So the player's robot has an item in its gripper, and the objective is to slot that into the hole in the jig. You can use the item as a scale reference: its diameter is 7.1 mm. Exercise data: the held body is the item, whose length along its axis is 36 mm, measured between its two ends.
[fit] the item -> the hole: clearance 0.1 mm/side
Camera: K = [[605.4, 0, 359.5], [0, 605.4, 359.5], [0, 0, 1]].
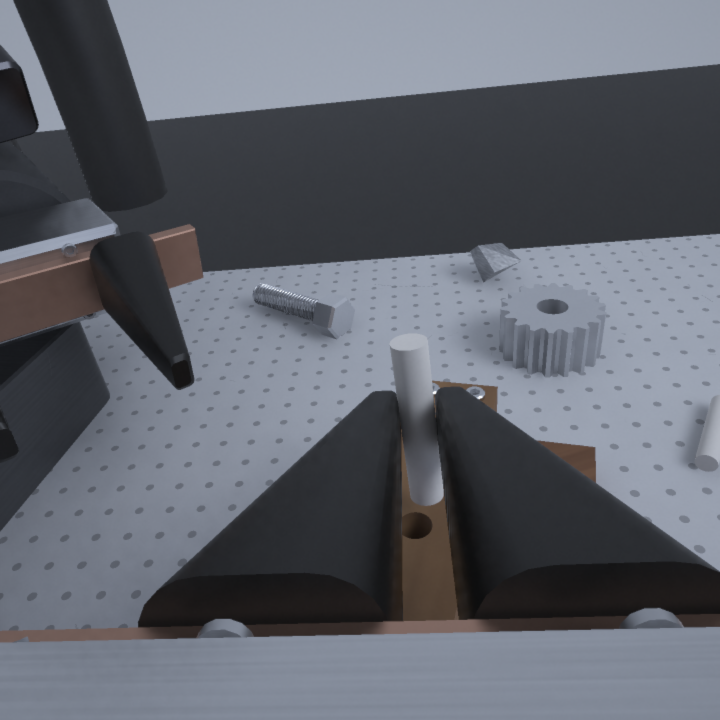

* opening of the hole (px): (415, 525)
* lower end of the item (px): (426, 494)
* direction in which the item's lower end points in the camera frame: [0.14, 0.88, 0.45]
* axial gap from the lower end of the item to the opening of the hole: 0.6 cm
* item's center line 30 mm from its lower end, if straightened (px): (420, 380)
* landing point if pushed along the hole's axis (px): (428, 513)
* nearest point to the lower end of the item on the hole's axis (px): (413, 505)

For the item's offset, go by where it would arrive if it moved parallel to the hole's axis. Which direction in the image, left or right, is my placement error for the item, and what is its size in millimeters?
Right, 3 mm

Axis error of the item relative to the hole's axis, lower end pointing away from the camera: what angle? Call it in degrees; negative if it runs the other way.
-6

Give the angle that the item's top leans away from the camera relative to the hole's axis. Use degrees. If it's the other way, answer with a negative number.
6

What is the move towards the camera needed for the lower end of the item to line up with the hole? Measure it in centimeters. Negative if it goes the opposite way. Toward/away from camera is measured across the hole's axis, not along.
0.3

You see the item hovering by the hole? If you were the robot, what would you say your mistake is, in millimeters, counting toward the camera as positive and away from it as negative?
-3 mm

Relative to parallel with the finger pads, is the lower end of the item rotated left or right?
right

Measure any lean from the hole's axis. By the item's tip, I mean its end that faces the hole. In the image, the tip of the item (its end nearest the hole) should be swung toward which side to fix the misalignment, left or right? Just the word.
left

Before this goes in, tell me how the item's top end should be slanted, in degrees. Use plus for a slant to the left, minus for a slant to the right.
-3°
